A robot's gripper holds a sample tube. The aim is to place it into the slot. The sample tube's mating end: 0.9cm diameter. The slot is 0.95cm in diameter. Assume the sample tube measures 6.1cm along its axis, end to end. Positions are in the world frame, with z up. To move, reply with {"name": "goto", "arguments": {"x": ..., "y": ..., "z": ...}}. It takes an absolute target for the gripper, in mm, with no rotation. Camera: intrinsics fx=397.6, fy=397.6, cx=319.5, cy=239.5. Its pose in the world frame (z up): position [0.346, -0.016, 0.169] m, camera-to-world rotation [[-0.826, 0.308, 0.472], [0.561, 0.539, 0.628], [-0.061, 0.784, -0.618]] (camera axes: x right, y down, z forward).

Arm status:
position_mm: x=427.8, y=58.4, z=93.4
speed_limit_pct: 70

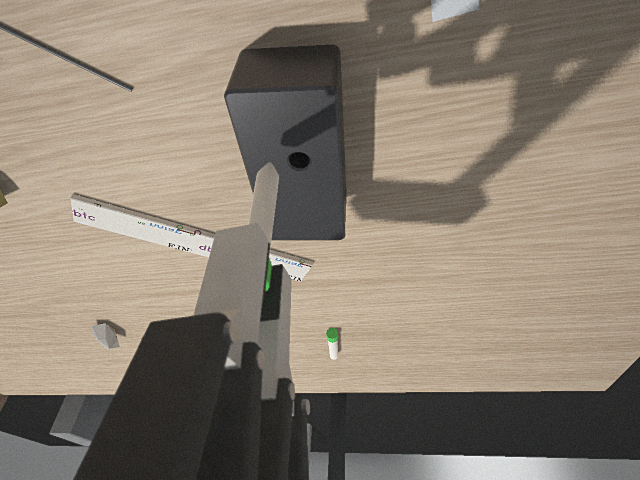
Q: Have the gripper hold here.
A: {"name": "goto", "arguments": {"x": 427.8, "y": 58.4, "z": 93.4}}
